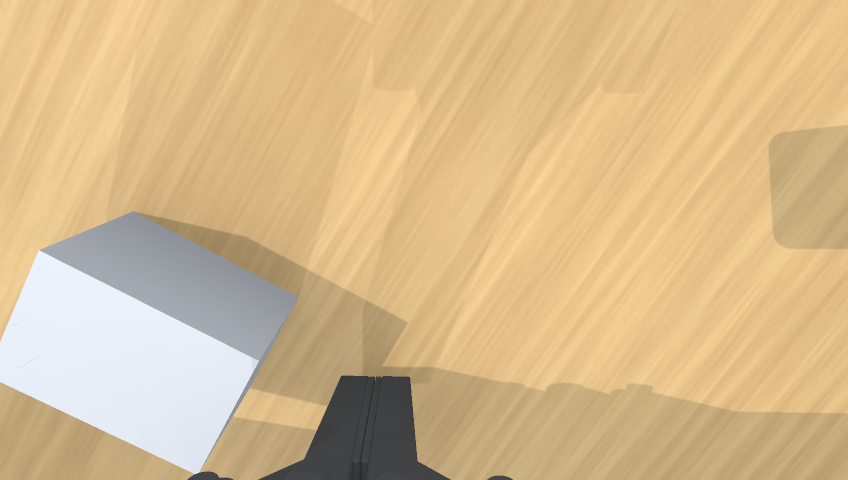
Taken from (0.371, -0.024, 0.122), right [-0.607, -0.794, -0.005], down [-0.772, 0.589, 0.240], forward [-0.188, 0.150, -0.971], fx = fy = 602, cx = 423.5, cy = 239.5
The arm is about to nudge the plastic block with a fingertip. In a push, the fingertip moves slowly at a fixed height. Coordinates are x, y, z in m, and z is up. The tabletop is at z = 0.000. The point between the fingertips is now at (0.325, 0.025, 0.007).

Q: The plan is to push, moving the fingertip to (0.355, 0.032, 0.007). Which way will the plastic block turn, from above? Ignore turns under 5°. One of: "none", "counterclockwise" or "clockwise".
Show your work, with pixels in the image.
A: The push goes from (375, 412) to (254, 325).
In the image, it goes mostly left.
The center of mass is at (162, 331). Projected to the push's height, it's at (180, 314).
The push's line passes above the center of mass.
Pushing left, above the center of mass, turns it counterclockwise.
Answer: counterclockwise
